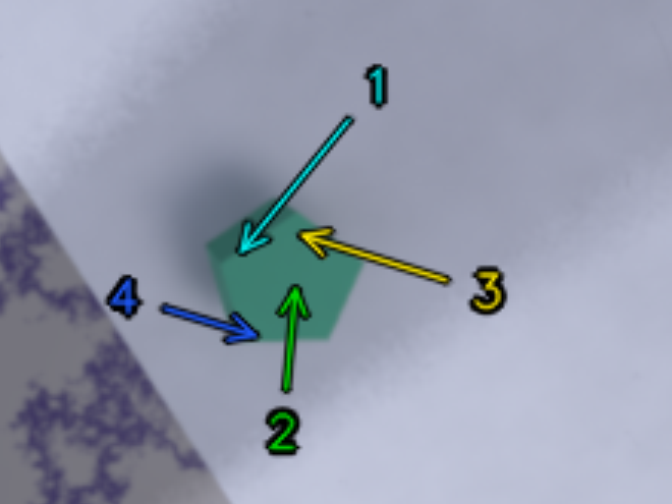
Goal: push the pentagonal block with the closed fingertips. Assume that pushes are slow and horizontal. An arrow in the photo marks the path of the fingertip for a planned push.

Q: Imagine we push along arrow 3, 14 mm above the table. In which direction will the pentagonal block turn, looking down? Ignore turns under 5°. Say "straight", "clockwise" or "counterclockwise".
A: counterclockwise
